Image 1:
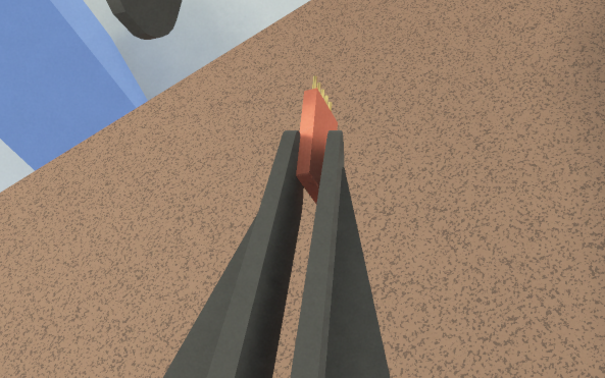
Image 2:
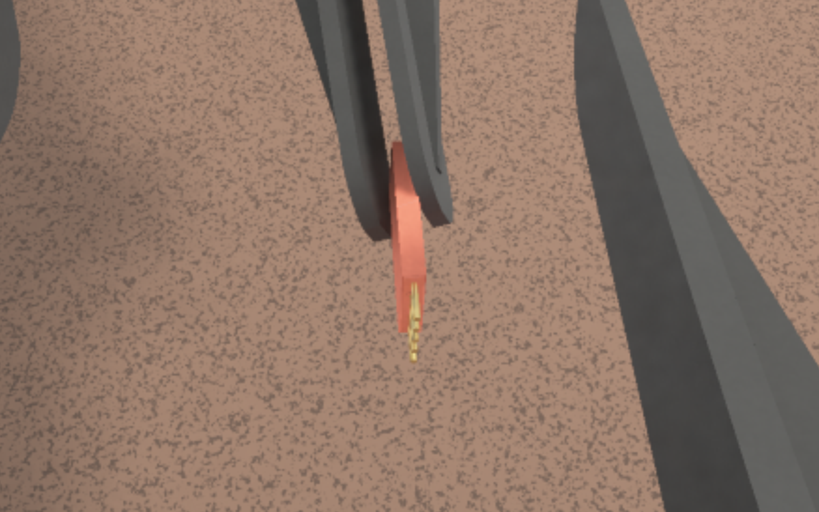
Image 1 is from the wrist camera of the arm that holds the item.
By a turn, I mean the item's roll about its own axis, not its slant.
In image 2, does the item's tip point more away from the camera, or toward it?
toward
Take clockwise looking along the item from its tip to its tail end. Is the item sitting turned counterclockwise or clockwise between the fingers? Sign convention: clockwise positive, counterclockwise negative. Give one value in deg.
19
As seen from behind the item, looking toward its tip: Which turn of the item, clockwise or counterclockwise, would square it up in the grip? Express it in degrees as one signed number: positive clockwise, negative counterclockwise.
19
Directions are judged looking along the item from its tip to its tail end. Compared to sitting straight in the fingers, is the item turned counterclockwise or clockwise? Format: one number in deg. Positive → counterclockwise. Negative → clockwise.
-19
